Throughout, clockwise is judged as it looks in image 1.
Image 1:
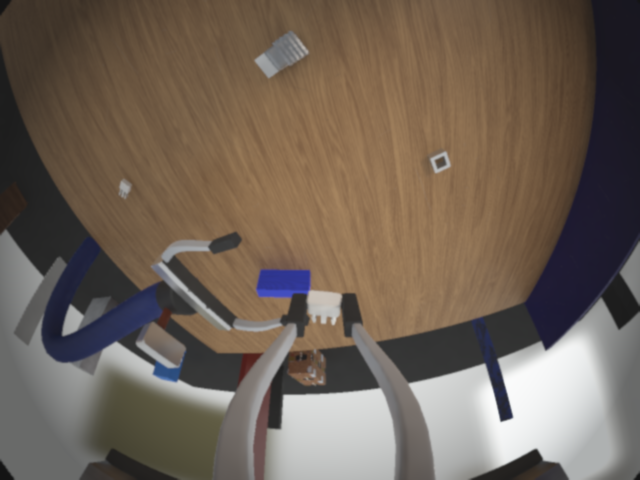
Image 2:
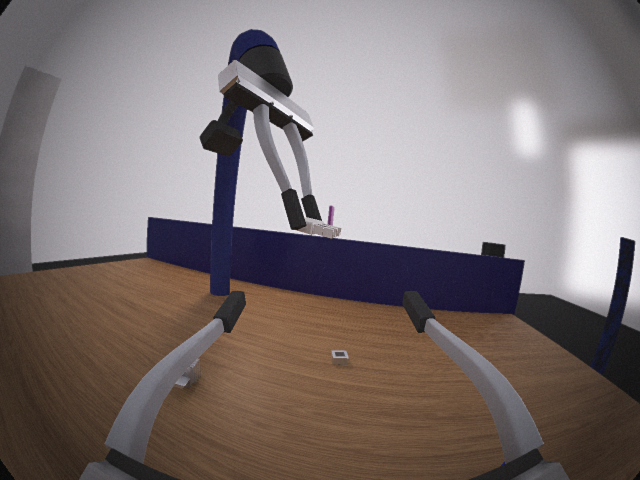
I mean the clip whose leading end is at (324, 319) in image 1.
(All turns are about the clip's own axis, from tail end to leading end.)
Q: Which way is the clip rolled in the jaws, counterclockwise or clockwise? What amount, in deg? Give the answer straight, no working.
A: Clockwise, 7°

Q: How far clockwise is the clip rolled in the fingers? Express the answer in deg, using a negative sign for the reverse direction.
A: 7
